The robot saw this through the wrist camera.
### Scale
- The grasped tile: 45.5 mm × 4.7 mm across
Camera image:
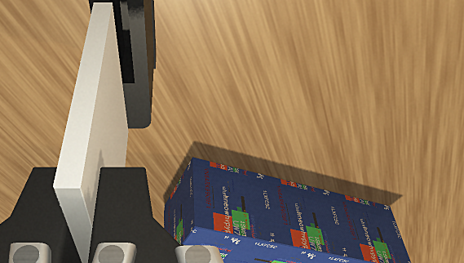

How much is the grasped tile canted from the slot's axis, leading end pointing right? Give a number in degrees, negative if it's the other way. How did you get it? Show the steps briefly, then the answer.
Leading end at [113, 75]
50 mm back along its center line: [94, 214]
If it were straight, that would be at [93, 214]
The difference has a component of 0.2 px right
At about 4.49 px/mm, that's 0.2 / 4.49 = 0.0 mm
Its rear end leans asin(0.0 / 50) = 0° that way
Final answer: 0

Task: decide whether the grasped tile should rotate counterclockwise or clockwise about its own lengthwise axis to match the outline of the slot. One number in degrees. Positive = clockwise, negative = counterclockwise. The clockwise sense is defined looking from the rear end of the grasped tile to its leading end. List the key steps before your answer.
Across its leading end, its midline runs from [105, 75] to [121, 75]
Matched to the slot, that would run from [105, 75] to [121, 75]
So it's rolled about 0°
Final answer: 0

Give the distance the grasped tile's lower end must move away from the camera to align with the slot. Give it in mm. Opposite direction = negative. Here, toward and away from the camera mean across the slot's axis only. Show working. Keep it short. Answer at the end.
Leading end at [113, 75], slot at [121, 27]
Gap along the axis ≈ 27.5 mm
Pushed straight in, it lands at [120, 24]
Its miss has a component of 2.9 px toward the camera
Scale that way ≈ 2.69 px/mm
Offset = 2.9 / 2.69 = 1.1 mm
Final answer: 1.1

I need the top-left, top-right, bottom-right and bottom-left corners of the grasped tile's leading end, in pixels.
[93, 1], [112, 1], [128, 131], [114, 131]

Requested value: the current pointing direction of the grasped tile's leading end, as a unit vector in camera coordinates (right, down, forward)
[0.00, -0.80, 0.60]

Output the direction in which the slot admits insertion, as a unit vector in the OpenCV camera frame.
[0.00, -0.80, 0.60]
